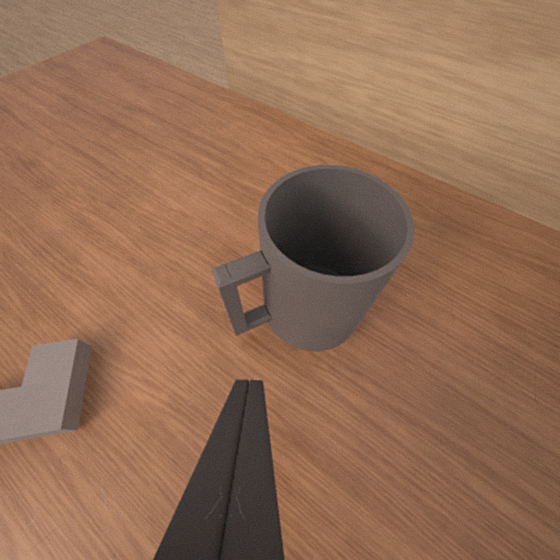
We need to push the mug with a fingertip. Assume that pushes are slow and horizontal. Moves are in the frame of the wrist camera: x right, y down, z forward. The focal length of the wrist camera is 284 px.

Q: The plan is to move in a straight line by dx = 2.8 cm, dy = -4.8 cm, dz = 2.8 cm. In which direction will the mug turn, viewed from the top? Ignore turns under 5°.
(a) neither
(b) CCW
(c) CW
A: a

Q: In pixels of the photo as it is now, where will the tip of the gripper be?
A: (301, 287)

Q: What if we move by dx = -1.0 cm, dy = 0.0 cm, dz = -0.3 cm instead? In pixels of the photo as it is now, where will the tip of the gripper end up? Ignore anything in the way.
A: (227, 387)

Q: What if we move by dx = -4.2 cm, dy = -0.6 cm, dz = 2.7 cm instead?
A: (184, 357)

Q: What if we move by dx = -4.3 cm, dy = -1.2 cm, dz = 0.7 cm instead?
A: (169, 357)

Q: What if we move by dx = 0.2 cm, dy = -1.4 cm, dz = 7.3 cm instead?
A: (262, 330)

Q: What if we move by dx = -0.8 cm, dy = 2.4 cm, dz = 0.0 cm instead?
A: (233, 434)

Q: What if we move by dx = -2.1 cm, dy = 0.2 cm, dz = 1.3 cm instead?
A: (212, 380)

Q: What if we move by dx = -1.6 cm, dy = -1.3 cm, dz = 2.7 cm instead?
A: (226, 345)
